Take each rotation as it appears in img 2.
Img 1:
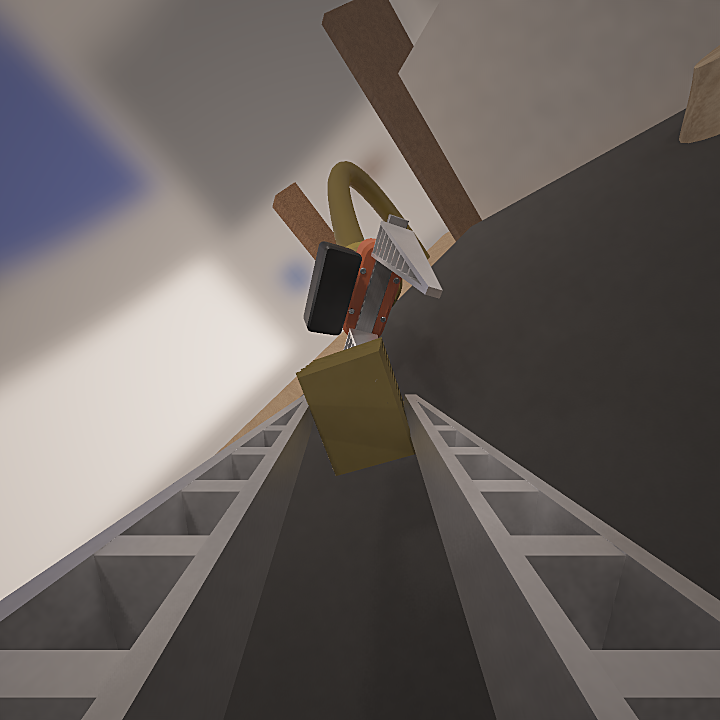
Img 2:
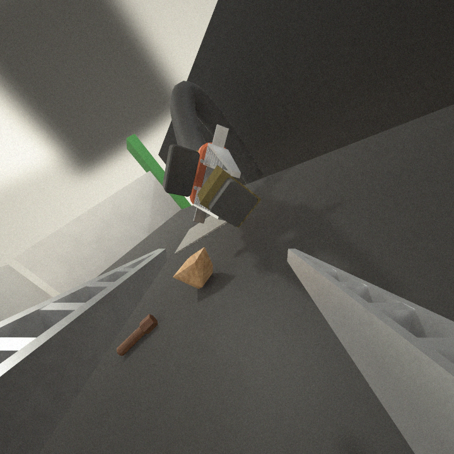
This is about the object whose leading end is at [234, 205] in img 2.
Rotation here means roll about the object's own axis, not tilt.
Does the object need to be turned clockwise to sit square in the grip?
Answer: No
